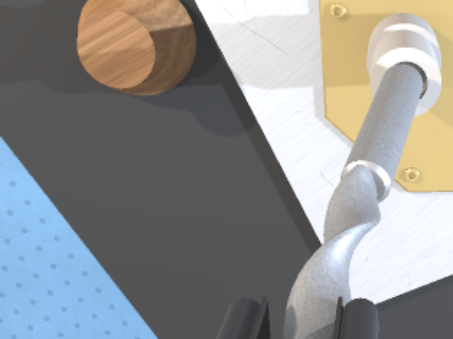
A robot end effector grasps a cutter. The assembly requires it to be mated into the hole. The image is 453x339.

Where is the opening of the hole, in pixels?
(405, 83)
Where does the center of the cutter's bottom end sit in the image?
(403, 81)
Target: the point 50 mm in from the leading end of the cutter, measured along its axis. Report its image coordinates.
(369, 172)
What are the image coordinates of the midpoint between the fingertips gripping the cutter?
(304, 319)
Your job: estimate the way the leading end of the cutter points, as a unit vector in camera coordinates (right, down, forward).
[0.17, -0.56, 0.81]
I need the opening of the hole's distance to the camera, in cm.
22.1 cm
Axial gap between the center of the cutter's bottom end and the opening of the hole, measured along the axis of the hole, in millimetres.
Hard to tell when looking along the axis: probably 0 to 22 mm. A look from the side would help.
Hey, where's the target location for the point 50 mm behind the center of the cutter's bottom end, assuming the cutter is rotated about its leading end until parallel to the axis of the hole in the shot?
(406, 130)
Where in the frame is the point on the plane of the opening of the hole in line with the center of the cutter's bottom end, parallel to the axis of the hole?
(403, 79)
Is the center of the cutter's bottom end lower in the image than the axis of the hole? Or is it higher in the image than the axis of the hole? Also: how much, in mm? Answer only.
higher, 1 mm
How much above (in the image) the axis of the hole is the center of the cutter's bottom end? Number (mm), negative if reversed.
1
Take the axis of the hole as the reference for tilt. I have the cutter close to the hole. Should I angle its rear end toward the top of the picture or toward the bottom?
Top
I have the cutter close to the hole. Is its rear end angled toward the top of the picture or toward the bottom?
Bottom
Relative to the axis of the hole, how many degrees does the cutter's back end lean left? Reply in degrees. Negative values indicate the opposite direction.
10
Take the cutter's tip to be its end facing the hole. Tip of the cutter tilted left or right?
Right
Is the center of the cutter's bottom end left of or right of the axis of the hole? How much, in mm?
left, 1 mm
